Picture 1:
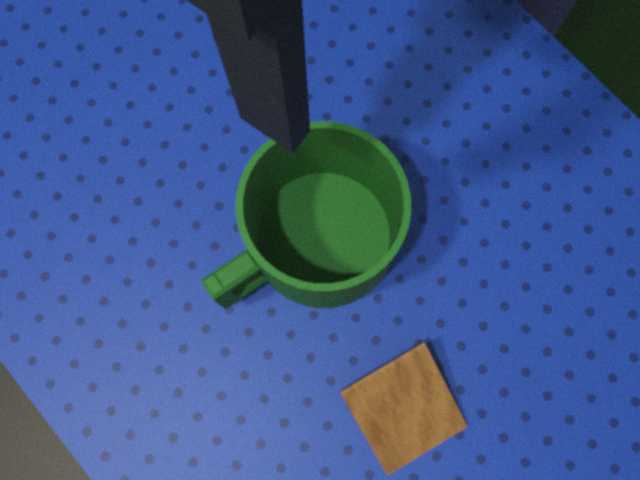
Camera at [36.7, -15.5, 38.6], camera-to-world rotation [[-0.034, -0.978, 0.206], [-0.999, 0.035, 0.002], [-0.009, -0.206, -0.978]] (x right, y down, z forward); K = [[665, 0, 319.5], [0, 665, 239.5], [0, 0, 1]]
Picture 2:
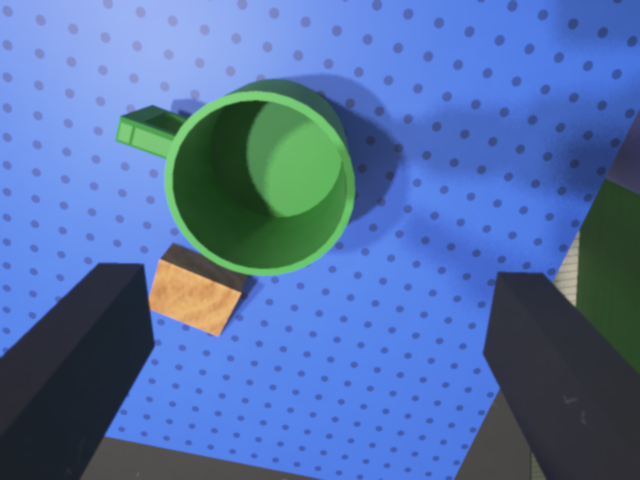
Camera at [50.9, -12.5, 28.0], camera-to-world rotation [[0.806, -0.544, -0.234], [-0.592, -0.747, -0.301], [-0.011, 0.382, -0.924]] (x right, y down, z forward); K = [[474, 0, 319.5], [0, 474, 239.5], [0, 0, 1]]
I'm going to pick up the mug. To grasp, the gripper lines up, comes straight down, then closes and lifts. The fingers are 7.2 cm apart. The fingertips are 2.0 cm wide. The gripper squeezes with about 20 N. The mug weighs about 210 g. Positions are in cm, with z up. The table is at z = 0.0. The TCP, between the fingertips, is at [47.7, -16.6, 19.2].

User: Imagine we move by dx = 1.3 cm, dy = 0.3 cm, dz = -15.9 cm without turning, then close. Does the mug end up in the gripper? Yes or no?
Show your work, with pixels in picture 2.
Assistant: Open fingertips: [269, 130] and [409, 133]
Their height above the table: 3.3 cm
Way in: clear.
The fingers overlap it by 4.4 cm from their tips.
Width at the pads: 1.4 cm
Once gripped, the pads press on it about 5° from head-on.
Weight: about 210 g
Center of mass: [260, 162], 4.4 cm horizontally from the middle of where it's gripped
The pads can hold that.
Answer: Yes

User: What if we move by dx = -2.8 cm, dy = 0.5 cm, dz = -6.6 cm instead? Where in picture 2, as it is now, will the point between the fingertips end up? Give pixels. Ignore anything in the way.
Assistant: [249, 242]

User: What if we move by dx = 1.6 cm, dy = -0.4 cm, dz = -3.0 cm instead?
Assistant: [378, 228]
